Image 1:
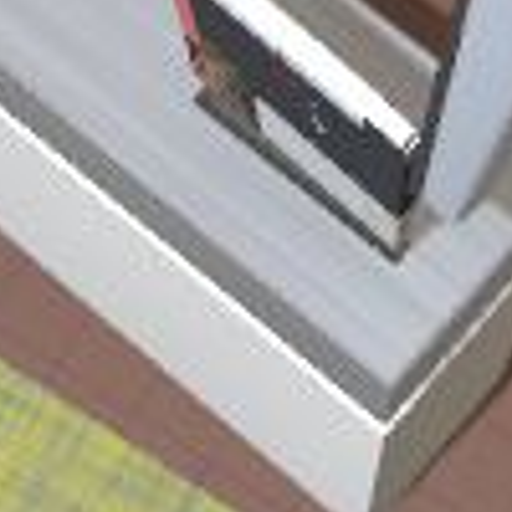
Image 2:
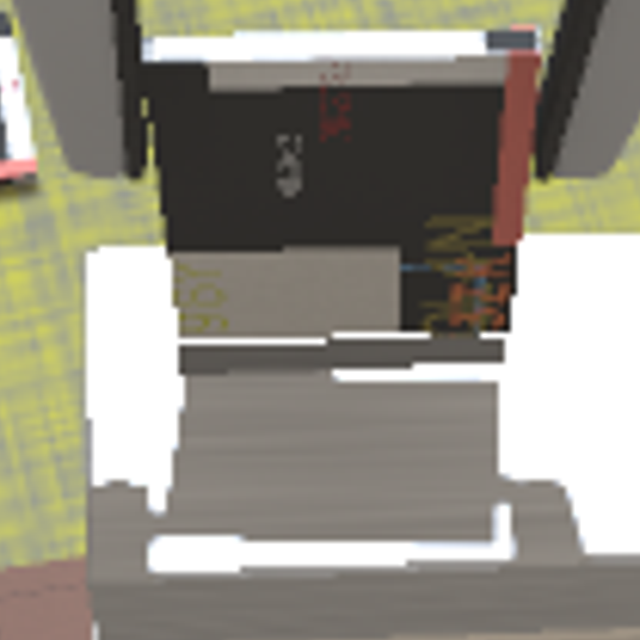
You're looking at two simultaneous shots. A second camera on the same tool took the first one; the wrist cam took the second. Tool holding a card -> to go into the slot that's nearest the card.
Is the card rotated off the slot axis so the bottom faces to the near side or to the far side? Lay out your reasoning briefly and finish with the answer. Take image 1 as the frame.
Bottom at [301, 151]
30 mm back along its center line: [289, 43]
If it were straight, that would be at [300, 4]
The difference has a component of 38.3 px to the near side
At about 12.46 px/mm, that's 38.3 / 12.46 = 3.1 mm
Its top leans asin(3.1 / 30) = 6° that way, so its bottom points to the far side
Final answer: Far side
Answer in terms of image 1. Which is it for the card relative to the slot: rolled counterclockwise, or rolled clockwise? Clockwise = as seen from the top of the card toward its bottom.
Clockwise
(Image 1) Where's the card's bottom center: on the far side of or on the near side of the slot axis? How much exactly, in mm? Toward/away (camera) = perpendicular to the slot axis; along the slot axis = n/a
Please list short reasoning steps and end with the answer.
Image 1: bottom at [301, 151], slot at [300, 172]
Image 2: bottom at [344, 325], slot at [341, 354]
Let g be the gap along the axis, d the offset away from image 1's camera, and s the offset to the right in image 1
s ≈ 0.1 mm
In image 1 it looks 1.8 mm out along the axis: 0.35 g + 0.94 d = 1.8
In image 2 it looks 2.1 mm out along the axis: 0.44 g - 0.58 d - 0.68 s = 2.1
Solving: g = 5.0 mm, d = 0.1 mm
Final answer: 0.1 mm to the far side
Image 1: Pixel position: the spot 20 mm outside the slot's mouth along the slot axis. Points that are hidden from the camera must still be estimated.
[300, 85]
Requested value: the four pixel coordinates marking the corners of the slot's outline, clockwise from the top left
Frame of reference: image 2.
[176, 345], [502, 334], [505, 364], [177, 375]
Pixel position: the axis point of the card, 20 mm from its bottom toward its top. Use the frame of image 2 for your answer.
[342, 161]
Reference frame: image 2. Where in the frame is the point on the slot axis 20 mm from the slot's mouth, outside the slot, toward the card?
[355, 222]
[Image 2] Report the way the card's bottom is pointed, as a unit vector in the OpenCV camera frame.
[0.05, 0.46, 0.88]
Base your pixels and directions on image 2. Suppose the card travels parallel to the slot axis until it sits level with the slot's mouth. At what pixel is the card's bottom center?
[341, 355]
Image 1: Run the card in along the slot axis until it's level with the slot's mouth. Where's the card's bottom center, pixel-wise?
[301, 171]
